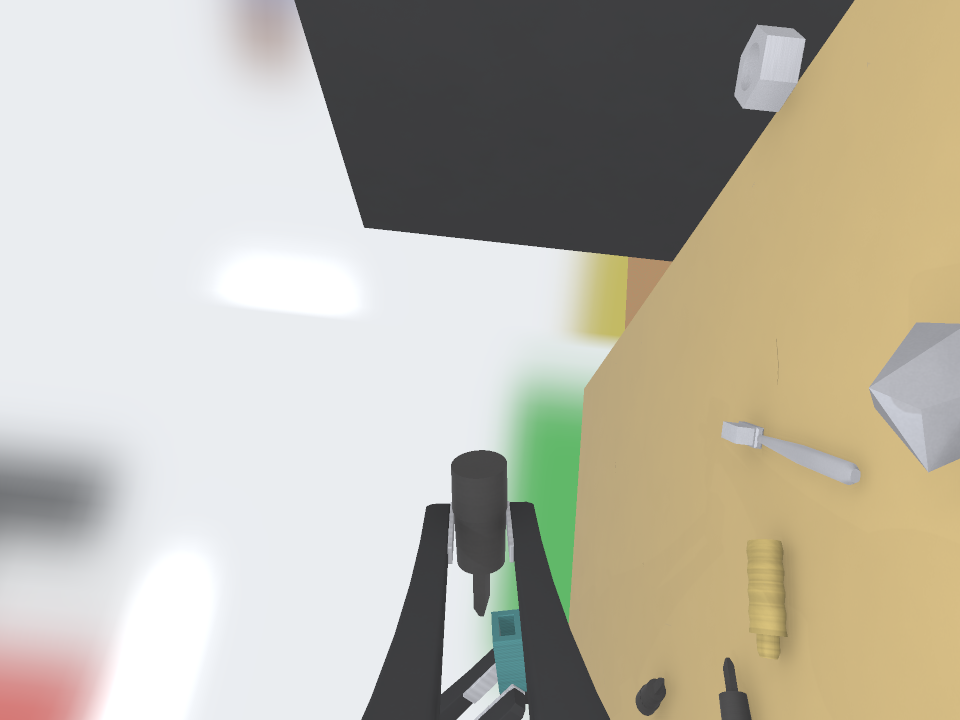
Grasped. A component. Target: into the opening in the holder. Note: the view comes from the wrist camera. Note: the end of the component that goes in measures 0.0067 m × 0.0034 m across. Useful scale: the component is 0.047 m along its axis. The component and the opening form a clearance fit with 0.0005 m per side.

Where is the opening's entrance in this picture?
(506, 624)
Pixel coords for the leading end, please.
(482, 613)
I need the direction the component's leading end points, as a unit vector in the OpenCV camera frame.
[0.02, 0.96, 0.28]
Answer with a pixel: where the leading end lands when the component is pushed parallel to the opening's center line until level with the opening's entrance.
(483, 618)
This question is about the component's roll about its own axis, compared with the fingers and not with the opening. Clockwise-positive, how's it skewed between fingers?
+12°
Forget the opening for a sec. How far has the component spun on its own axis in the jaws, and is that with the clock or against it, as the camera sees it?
12 degrees with the clock
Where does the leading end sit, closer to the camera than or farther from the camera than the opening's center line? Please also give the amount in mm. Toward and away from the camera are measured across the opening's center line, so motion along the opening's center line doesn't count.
farther, 3.9 mm
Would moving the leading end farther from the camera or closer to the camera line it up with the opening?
closer
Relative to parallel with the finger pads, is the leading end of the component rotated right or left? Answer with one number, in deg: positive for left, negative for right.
0
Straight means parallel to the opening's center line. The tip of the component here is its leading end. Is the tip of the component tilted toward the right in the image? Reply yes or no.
no
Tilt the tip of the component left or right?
Right
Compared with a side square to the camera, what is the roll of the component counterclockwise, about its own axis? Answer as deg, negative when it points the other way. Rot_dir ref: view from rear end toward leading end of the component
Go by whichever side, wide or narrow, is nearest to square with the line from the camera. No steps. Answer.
-12
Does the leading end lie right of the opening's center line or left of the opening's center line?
left
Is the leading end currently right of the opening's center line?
no
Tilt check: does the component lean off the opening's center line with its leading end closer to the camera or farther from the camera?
closer
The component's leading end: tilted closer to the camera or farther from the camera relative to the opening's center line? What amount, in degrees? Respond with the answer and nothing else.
closer, 2°
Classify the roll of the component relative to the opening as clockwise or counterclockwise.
clockwise
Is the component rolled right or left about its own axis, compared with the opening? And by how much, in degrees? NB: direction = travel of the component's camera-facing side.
left, 12°
